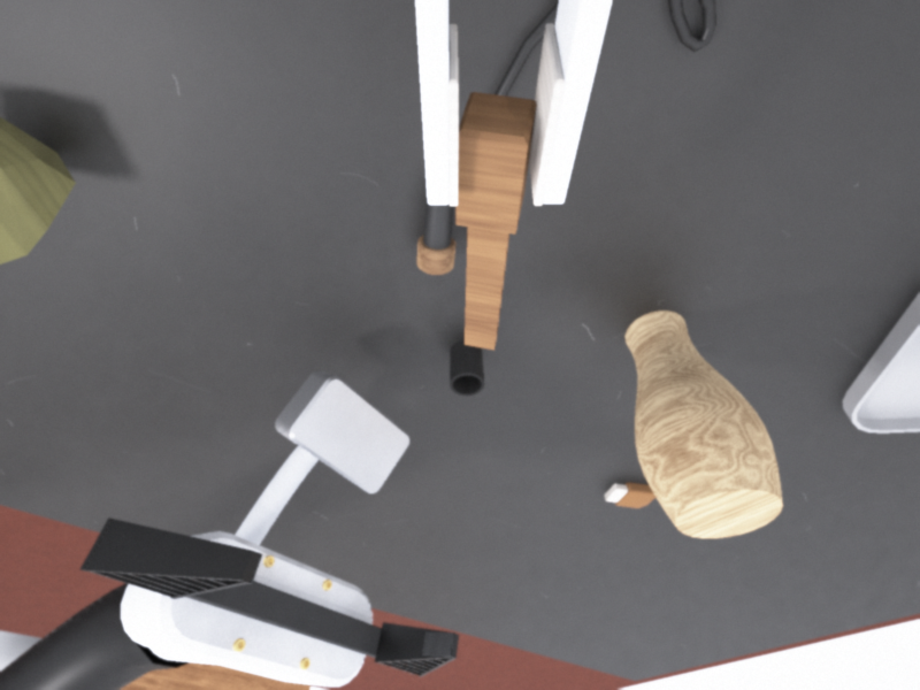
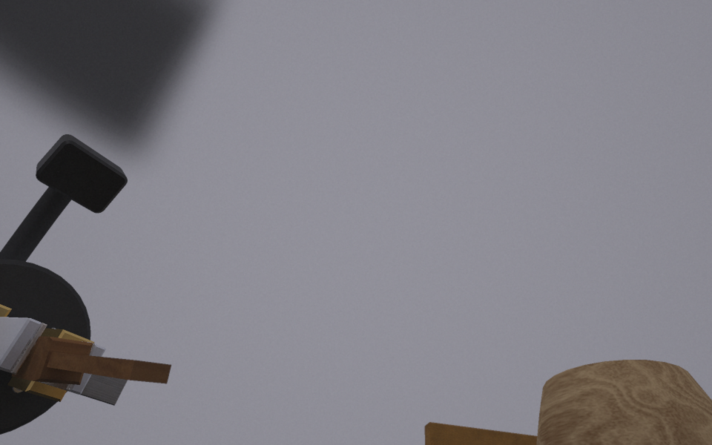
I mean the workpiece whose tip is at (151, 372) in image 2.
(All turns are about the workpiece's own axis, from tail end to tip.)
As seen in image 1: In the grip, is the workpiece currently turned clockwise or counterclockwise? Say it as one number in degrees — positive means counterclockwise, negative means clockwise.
-13

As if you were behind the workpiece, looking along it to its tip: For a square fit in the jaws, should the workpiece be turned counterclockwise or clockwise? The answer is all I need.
Counterclockwise

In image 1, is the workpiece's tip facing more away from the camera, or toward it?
Away

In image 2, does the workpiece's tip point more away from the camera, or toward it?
Toward

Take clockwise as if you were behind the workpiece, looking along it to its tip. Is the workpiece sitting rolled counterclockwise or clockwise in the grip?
Clockwise
